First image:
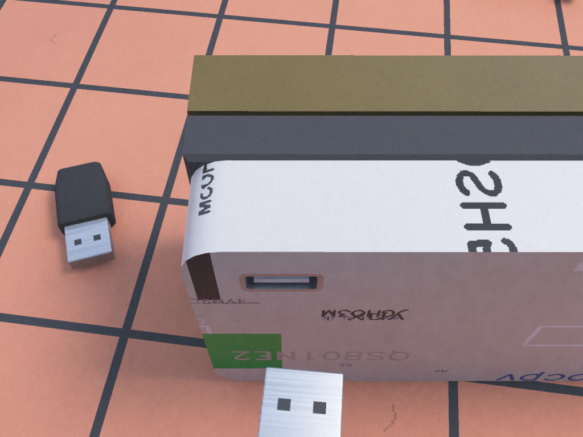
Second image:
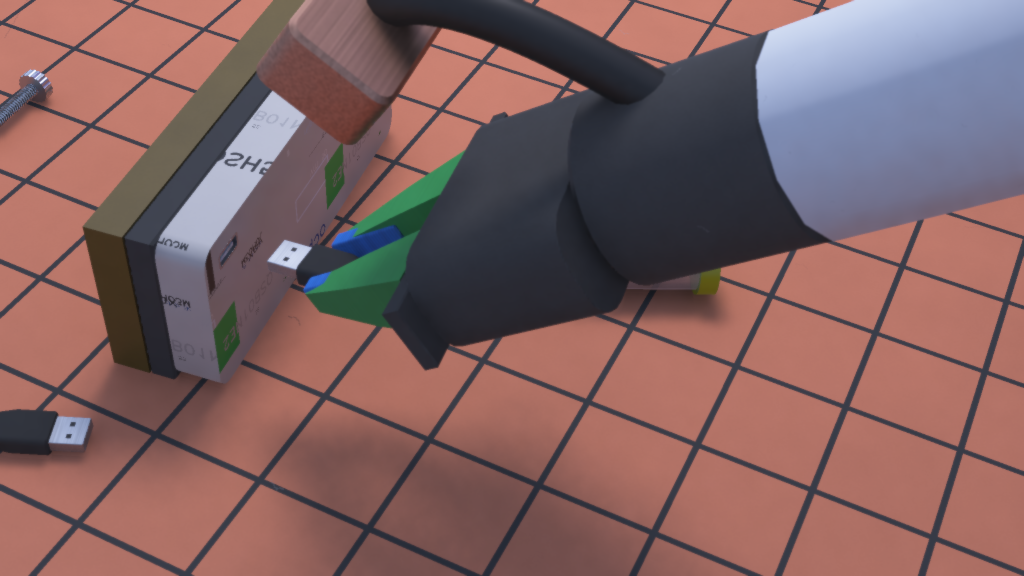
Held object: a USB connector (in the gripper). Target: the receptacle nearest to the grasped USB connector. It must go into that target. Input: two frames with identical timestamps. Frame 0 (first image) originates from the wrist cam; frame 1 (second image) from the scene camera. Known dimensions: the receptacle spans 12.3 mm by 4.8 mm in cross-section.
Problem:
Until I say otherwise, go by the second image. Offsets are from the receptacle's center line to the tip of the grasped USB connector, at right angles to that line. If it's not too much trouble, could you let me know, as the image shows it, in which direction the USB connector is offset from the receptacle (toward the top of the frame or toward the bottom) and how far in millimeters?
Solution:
Toward the top of the frame, 2.9 mm
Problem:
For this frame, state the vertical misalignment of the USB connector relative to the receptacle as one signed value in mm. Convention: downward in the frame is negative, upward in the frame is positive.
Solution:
+2.9 mm
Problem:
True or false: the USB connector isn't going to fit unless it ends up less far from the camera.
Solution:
True
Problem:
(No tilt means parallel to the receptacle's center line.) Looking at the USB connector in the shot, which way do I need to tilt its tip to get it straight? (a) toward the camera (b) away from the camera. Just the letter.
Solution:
a
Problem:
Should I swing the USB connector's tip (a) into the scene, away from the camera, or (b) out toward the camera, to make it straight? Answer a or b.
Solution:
b
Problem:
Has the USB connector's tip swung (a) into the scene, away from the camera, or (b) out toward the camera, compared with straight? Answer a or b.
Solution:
a
